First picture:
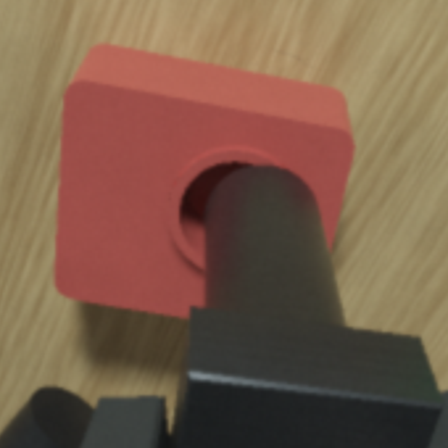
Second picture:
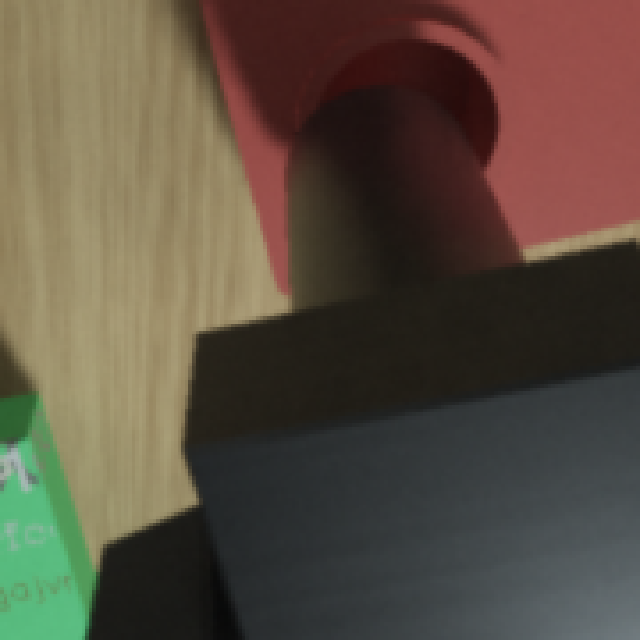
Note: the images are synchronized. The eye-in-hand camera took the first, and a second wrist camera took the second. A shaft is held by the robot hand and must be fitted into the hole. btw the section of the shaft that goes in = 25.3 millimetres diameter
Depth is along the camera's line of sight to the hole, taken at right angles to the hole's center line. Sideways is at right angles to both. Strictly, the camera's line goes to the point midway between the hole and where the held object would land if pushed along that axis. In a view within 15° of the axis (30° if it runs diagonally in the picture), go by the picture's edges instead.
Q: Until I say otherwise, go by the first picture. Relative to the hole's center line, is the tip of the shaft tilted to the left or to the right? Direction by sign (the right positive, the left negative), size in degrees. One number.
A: -3.5
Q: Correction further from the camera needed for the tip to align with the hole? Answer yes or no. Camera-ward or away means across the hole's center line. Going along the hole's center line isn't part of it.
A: Yes
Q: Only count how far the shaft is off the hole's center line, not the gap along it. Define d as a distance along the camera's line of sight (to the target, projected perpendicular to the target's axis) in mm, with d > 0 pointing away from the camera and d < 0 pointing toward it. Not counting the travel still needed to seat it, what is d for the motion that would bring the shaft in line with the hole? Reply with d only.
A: 2
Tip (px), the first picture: [262, 220]
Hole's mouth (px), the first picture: [236, 216]
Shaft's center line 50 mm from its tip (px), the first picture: [276, 341]
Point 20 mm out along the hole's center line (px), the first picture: [232, 257]
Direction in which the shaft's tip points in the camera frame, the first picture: [-0.06, -0.60, 0.80]
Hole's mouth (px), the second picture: [406, 130]
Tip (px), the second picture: [378, 175]
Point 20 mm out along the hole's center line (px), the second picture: [432, 175]
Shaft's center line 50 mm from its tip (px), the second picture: [421, 347]
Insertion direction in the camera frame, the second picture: [0.00, -0.34, 0.94]
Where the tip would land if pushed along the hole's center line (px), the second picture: [372, 160]
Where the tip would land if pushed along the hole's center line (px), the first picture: [262, 208]
